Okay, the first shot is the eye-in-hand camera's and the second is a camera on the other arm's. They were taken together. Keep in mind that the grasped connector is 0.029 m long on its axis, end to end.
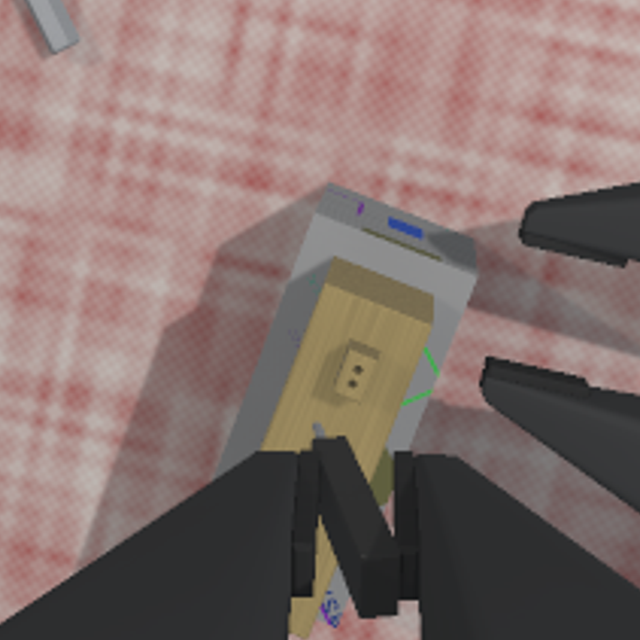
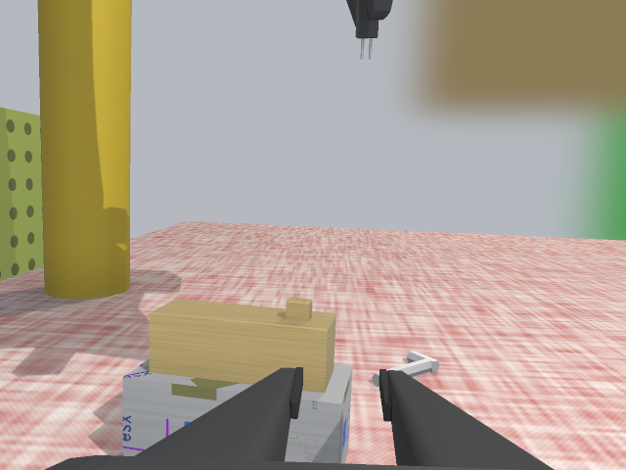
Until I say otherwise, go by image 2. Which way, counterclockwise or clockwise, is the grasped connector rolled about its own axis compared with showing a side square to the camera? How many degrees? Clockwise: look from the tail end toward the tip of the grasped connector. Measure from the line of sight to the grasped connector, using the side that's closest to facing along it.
Hard to tell from this view: somewhere between 6° counterclockwise and 47° counterclockwise. A closer look or another angle would help.
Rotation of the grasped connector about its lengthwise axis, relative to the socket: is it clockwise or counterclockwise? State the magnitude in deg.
Unclear from this view: probably between 9° counterclockwise and 41° counterclockwise. A closer look or another angle would help.
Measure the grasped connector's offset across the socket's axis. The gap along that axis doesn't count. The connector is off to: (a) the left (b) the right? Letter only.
b
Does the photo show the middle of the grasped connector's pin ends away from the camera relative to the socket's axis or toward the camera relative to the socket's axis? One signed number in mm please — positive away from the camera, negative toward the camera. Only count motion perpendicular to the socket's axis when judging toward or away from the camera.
+3.0
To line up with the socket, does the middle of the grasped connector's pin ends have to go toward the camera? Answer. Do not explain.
Yes
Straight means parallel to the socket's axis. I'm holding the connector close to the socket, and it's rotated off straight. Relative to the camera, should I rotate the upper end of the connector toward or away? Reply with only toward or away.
away
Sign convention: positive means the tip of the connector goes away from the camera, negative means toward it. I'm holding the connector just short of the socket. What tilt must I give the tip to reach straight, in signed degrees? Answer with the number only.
-17
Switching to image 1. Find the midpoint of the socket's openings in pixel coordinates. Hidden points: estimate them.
[355, 377]
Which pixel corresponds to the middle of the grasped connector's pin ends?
[316, 437]
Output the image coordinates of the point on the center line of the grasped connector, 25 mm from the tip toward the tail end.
[370, 562]
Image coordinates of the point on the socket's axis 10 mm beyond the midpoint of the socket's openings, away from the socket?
[350, 397]
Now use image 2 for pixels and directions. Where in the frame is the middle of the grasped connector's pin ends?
[366, 59]
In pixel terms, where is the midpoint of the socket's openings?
[299, 299]
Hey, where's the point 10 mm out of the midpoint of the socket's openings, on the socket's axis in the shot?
[300, 269]
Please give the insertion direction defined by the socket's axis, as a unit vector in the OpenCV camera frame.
[-0.04, 0.99, 0.12]
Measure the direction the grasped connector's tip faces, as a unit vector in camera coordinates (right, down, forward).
[0.01, 0.91, 0.41]
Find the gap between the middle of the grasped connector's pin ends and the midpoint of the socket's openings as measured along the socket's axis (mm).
76.2 mm
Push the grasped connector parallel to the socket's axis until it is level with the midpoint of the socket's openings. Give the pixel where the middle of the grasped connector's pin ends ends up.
[353, 300]
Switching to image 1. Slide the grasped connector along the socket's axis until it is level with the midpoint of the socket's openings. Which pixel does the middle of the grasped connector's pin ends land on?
[359, 268]
